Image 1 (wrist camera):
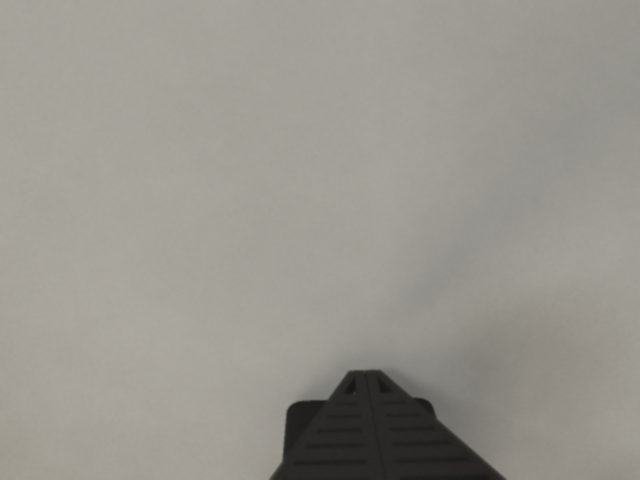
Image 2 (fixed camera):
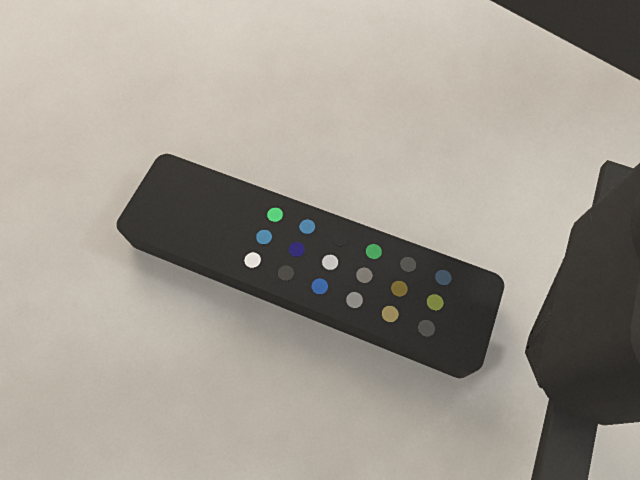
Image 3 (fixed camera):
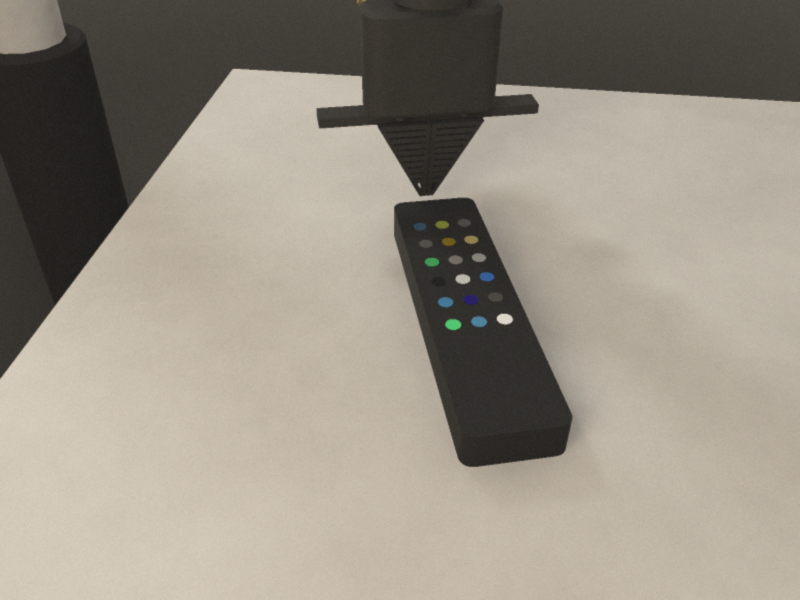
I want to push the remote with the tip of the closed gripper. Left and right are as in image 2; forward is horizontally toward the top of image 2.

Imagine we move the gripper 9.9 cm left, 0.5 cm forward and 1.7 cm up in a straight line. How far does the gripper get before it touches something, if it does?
About 1.8 cm
